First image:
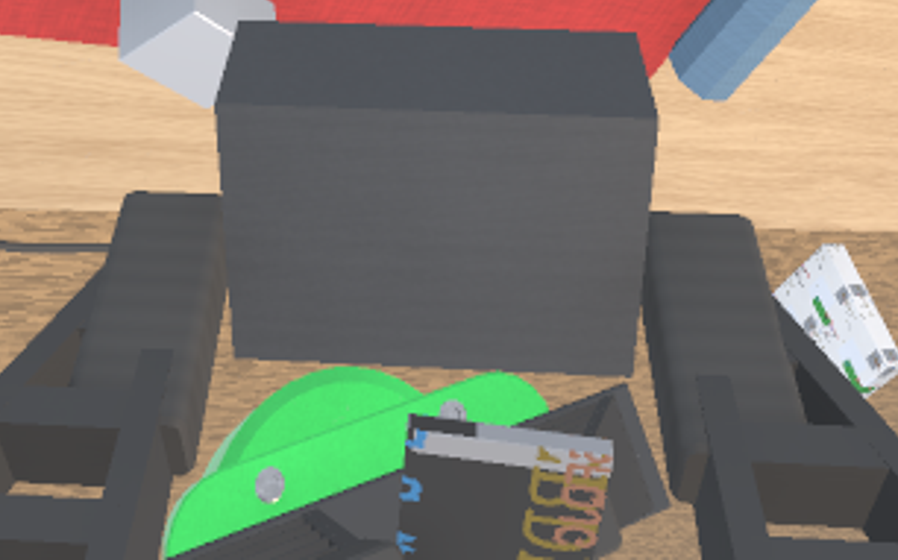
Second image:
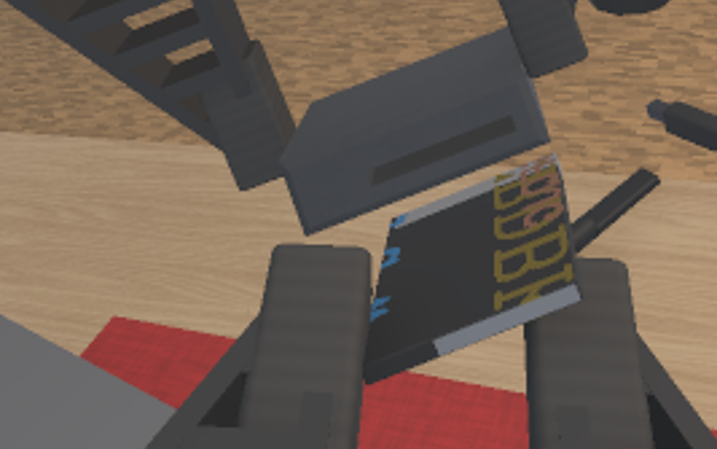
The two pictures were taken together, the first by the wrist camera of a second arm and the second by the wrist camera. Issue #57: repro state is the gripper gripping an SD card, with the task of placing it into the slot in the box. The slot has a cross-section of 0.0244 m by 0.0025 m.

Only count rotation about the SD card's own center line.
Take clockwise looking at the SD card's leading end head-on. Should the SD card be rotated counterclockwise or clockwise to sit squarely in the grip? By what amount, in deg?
counterclockwise, 25 degrees
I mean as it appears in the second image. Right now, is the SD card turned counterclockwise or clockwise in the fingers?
counterclockwise
